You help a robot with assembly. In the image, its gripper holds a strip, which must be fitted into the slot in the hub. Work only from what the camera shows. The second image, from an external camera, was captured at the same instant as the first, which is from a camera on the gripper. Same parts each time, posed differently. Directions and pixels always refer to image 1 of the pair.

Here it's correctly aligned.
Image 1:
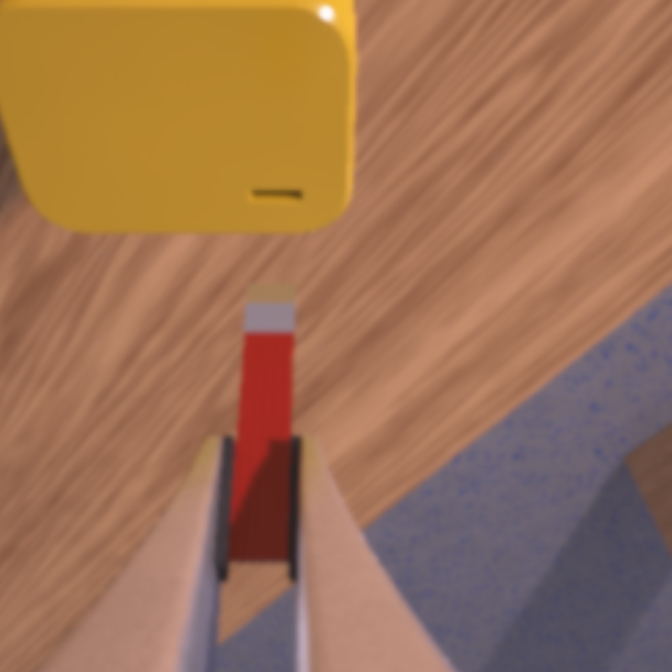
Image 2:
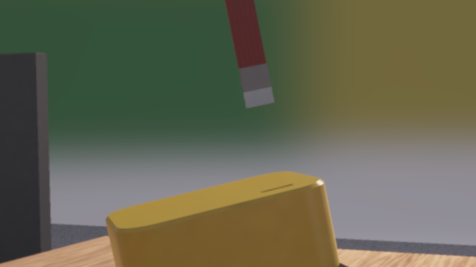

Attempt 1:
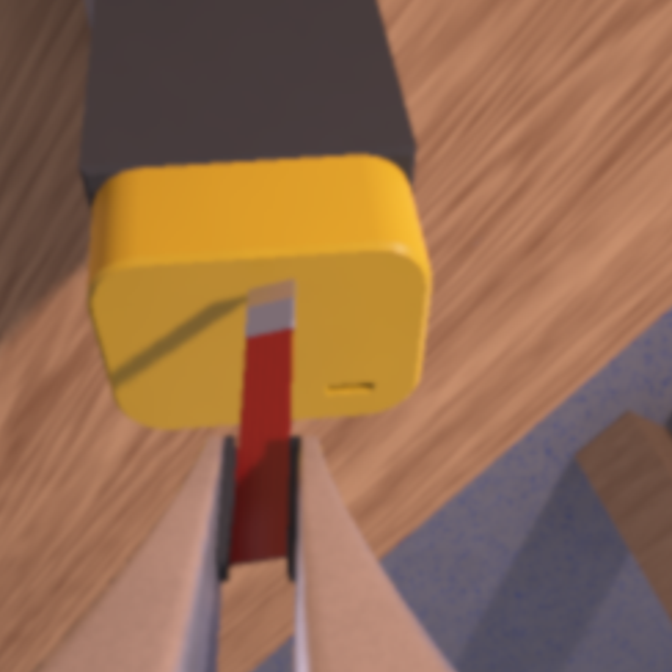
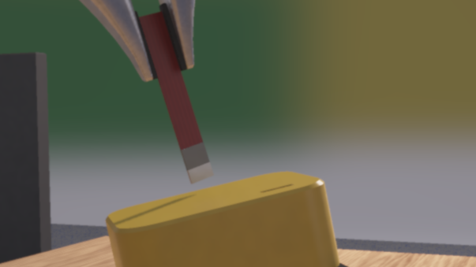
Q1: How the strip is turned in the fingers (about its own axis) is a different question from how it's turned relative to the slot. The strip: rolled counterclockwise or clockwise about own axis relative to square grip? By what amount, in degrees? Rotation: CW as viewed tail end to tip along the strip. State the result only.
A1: 17 degrees counterclockwise
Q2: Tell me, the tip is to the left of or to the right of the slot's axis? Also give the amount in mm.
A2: 10.6 mm left
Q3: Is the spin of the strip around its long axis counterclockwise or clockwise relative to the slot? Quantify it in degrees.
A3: 17 degrees counterclockwise
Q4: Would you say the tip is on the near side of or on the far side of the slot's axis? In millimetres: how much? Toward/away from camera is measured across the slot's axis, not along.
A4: 28.8 mm to the near side
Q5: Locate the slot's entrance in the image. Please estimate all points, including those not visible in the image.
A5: (350, 388)
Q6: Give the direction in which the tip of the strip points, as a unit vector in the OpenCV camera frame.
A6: [0.00, -0.82, 0.58]

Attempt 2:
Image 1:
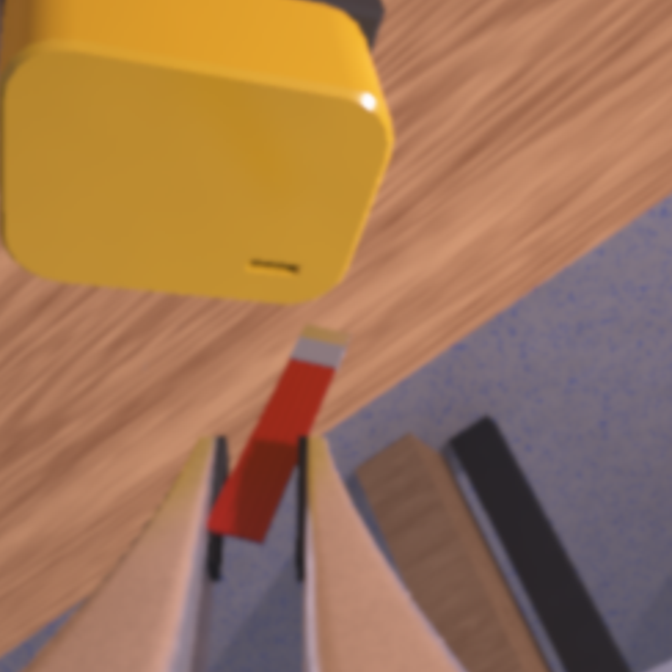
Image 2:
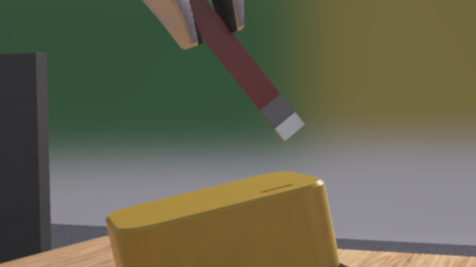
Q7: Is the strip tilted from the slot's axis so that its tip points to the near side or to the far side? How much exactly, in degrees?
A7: 19 degrees to the far side
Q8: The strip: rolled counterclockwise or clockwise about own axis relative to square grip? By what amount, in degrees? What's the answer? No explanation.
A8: 6 degrees clockwise
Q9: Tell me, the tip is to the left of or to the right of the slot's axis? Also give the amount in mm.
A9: 6.6 mm right
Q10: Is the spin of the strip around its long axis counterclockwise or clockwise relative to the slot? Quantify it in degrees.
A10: 11 degrees counterclockwise
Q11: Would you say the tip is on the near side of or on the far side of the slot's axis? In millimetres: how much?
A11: 3.1 mm to the far side
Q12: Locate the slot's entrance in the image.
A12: (273, 268)
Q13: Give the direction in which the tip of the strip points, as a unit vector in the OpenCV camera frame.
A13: [0.23, -0.63, 0.74]

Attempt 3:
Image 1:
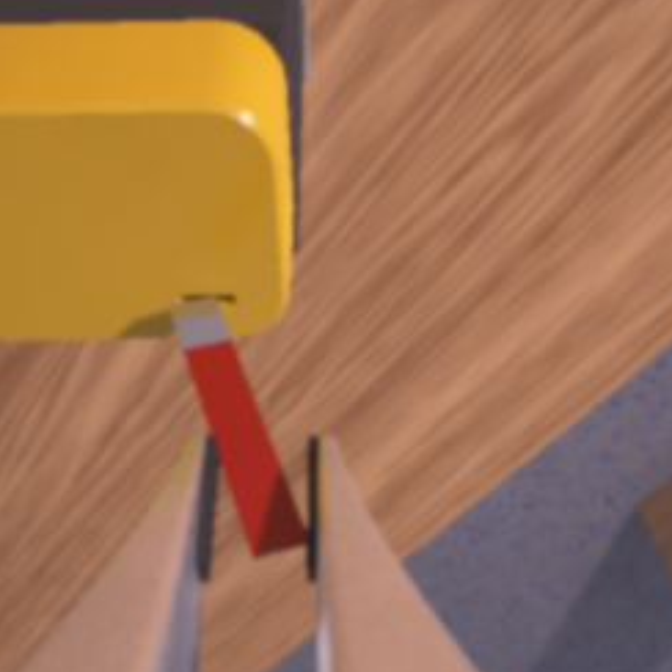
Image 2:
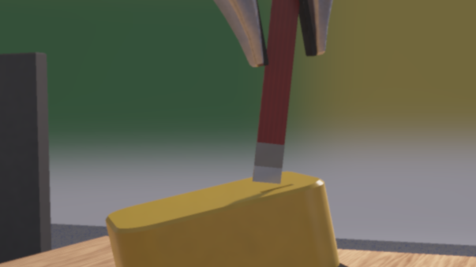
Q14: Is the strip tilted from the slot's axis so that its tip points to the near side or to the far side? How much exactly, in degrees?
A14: 5 degrees to the far side
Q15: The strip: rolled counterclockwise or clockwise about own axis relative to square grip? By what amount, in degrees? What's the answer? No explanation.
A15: 0 degrees
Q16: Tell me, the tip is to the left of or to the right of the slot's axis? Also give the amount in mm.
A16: 2.3 mm left
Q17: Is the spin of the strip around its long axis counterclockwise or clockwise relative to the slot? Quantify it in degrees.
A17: 1 degree clockwise
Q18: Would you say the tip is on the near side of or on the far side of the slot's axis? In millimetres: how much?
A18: 0.7 mm to the near side
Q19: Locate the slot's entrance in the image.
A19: (207, 301)
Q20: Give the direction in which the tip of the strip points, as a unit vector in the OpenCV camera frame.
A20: [-0.31, -0.74, 0.60]

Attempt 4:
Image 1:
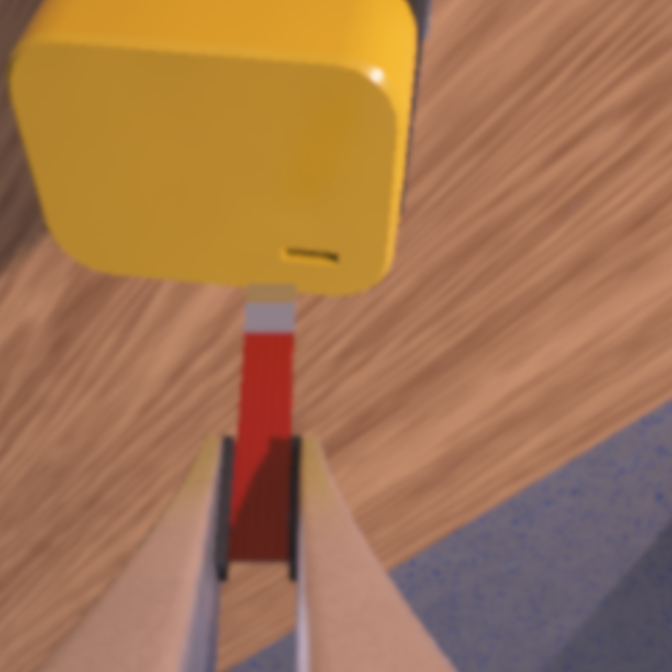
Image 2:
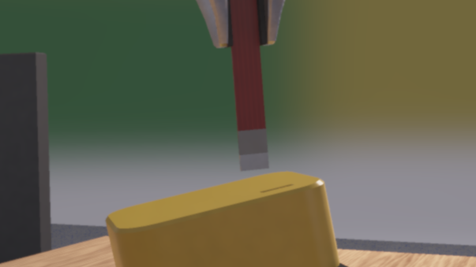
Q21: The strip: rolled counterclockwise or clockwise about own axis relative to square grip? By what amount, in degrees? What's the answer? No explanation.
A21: 0 degrees
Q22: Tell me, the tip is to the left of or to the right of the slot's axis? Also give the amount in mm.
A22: 4.8 mm left
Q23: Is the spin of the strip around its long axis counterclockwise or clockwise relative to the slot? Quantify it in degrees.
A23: 1 degree counterclockwise
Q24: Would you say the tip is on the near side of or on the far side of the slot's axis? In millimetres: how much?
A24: 2.0 mm to the far side
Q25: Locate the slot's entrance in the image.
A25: (310, 256)
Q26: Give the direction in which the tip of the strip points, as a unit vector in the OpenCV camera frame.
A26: [0.00, -0.82, 0.58]
